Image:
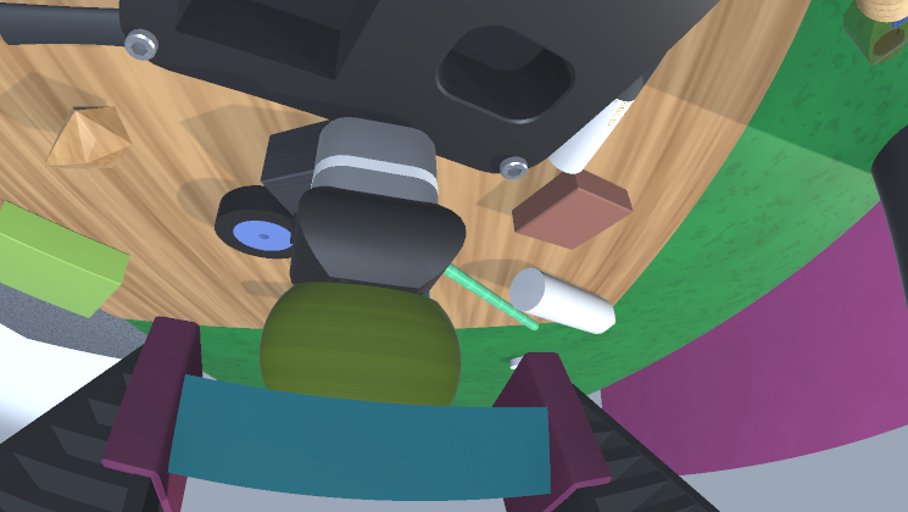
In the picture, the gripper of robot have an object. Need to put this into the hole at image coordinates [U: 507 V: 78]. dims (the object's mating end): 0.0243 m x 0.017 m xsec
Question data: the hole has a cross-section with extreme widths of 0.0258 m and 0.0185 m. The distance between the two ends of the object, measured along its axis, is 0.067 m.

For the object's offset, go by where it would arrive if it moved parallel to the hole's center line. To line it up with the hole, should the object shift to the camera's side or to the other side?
the camera's side
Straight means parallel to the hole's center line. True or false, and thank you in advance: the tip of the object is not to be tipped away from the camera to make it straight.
True
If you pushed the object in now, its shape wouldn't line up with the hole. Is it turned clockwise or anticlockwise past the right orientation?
It's turned anticlockwise past it.
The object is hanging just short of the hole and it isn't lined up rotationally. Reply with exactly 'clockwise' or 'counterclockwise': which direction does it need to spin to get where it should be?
clockwise
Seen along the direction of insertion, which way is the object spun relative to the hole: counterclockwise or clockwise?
It's spun counterclockwise.
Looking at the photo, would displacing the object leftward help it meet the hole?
No
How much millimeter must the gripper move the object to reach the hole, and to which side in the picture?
27.6 mm to the right
